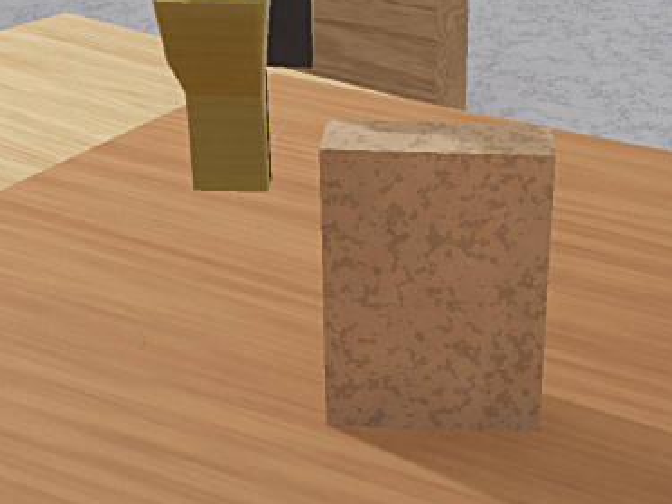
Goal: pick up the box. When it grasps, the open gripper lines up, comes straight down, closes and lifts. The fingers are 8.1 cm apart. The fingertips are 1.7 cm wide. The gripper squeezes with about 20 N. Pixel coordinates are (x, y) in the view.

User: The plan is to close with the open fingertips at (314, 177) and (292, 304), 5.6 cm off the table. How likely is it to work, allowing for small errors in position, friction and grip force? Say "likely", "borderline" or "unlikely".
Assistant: borderline
